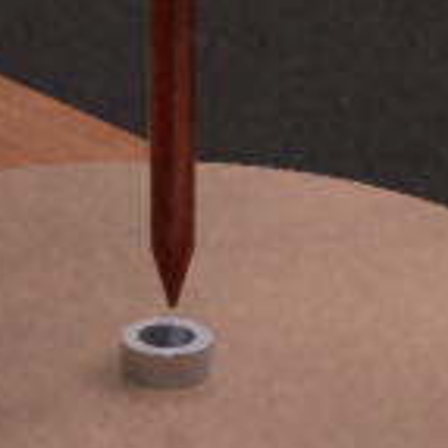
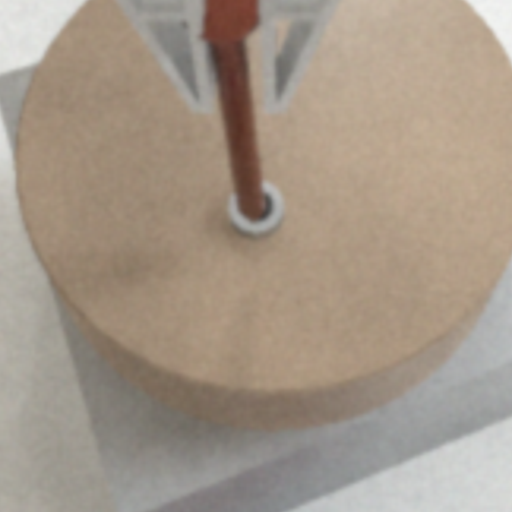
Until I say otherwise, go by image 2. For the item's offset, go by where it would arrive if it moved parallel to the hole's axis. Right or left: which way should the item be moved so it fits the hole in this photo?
right
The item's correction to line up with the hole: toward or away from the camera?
Away
